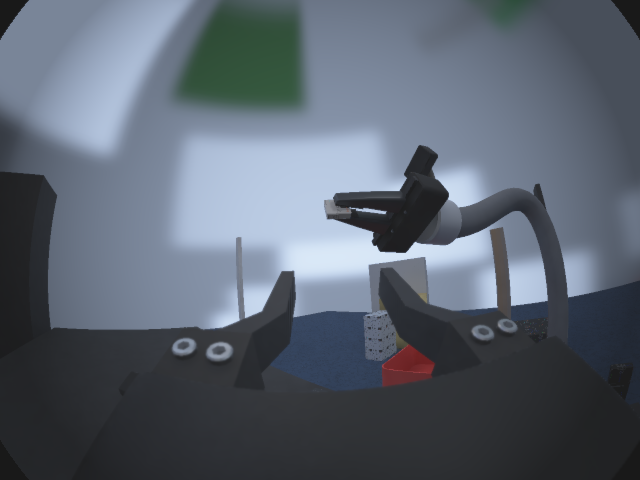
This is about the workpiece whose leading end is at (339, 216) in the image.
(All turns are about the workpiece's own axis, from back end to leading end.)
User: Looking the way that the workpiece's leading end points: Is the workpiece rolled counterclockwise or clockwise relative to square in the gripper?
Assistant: Clockwise
